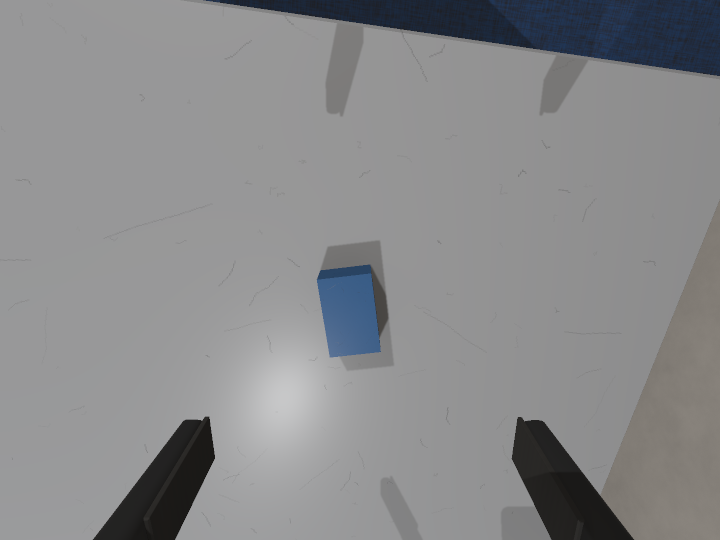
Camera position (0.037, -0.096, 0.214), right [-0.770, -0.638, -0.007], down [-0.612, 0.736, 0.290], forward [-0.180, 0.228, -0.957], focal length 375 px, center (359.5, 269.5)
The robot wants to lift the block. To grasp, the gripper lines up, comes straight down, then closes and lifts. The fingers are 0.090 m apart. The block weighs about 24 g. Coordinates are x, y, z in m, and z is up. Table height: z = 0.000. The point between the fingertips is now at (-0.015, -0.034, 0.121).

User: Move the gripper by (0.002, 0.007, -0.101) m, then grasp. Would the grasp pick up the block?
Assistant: No

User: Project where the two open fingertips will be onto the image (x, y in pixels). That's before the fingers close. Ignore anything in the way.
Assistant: (272, 314) and (432, 314)

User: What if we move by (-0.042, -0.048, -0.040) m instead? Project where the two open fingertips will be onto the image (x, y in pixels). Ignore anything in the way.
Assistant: (408, 342) and (638, 342)
